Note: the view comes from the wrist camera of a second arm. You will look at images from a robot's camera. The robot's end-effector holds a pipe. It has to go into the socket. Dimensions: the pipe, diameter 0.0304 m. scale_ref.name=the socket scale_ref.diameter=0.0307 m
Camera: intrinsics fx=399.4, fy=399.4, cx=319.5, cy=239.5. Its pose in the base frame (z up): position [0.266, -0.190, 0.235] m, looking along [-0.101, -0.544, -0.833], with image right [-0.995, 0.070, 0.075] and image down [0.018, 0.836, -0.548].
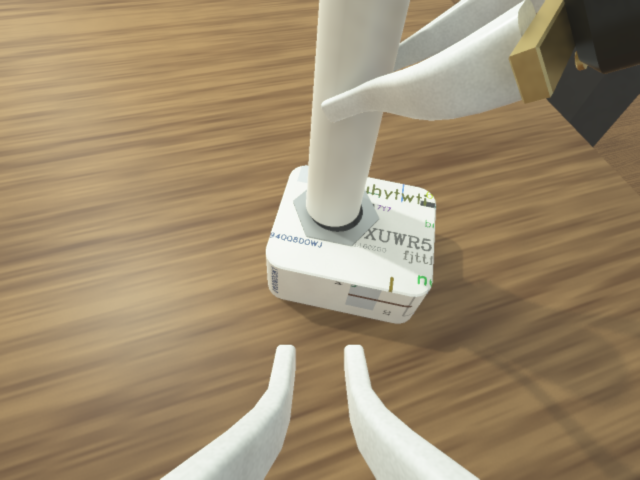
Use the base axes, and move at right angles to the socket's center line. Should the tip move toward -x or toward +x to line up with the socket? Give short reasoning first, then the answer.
Move to the right ≈ 2.1 mm, along [-0.98, 0.22, 0.00]
Move further from the camera ≈ -1.0 mm, along [-0.22, -0.98, 0.00]
x: 2.1 × -0.98 + -1.0 × -0.22 = -1.8 mm
Answer: -x
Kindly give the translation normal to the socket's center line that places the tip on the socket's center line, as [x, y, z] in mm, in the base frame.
[-1.8, 1.4, 0.0]
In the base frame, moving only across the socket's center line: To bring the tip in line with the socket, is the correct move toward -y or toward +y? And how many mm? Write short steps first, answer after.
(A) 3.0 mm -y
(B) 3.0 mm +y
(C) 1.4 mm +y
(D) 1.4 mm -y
Move to the right ≈ 2.1 mm, along [-0.98, 0.22, 0.00]
Move further from the camera ≈ -1.0 mm, along [-0.22, -0.98, 0.00]
y: 2.1 × 0.22 + -1.0 × -0.98 = 1.4 mm
Answer: C
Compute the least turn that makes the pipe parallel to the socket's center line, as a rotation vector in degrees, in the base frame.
[-2, 0, 0]
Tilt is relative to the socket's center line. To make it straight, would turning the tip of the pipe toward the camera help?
No
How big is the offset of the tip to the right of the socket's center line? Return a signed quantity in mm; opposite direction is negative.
-2.1
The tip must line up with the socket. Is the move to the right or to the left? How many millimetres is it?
Right, 2.1 mm
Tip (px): (333, 204)
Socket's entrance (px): (336, 209)
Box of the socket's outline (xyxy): [309, 188, 362, 231]
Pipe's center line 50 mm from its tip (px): (343, 134)
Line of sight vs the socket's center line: 38°
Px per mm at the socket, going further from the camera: 1.4
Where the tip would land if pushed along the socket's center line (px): (332, 207)
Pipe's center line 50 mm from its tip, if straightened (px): (344, 137)
